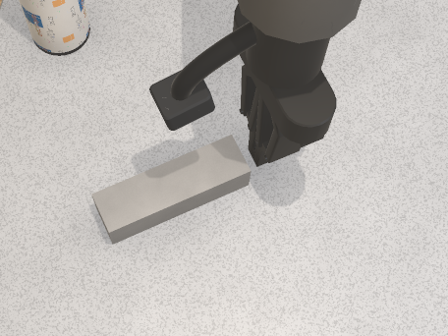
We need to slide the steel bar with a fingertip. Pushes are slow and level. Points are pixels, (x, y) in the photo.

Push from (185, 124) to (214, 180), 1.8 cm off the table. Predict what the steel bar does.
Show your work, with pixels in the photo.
In the photo, it goes mostly down.
The center of mass is at (172, 189).
The push's line passes right of the center of mass.
Pushing down, right of the center of mass, turns it clockwise.
Answer: It slides, and turns clockwise by about 30° (seen from above).
